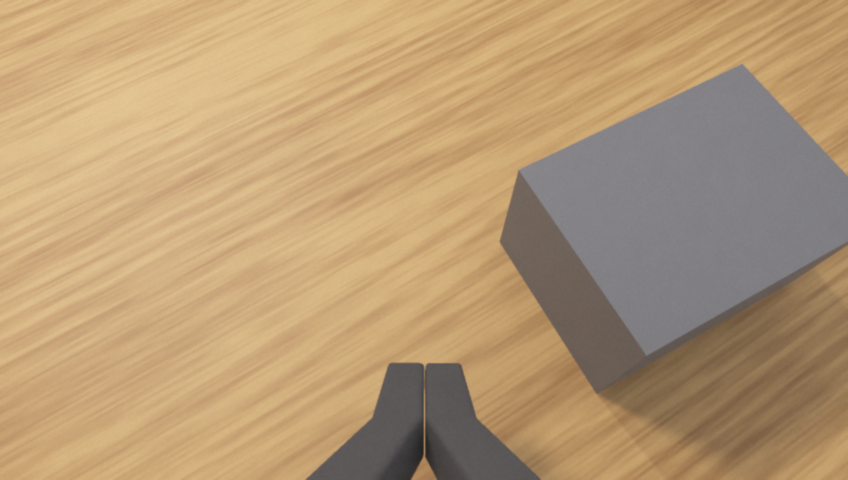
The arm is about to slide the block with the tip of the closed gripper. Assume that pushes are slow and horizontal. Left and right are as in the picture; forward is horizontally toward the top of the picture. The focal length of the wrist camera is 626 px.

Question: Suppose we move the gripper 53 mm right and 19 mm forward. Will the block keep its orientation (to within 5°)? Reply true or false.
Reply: false

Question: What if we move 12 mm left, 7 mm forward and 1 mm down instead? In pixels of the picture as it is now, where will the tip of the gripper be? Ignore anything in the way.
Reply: (372, 354)

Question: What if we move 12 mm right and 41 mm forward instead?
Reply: (473, 220)
